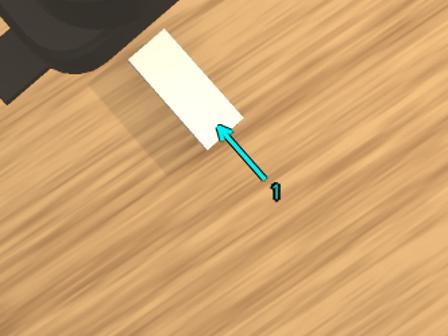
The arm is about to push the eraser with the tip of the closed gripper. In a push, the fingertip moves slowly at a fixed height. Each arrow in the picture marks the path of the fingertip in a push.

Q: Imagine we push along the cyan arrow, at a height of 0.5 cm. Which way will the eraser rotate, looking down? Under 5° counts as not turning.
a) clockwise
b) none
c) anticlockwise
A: b
